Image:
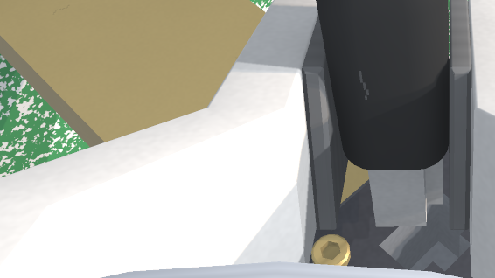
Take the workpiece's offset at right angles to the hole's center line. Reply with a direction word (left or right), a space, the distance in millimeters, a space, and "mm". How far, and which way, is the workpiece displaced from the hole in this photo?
left 3 mm
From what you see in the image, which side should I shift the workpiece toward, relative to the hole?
The right
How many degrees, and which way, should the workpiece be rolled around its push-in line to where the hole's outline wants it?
42° clockwise.
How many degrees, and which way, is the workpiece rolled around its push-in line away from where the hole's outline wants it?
42° counterclockwise.
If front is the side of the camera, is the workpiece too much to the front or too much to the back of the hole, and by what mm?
Too much to the back, 3 mm.
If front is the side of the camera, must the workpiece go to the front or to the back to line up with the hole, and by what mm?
To the front, 3 mm.
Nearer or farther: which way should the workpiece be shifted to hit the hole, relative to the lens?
Nearer
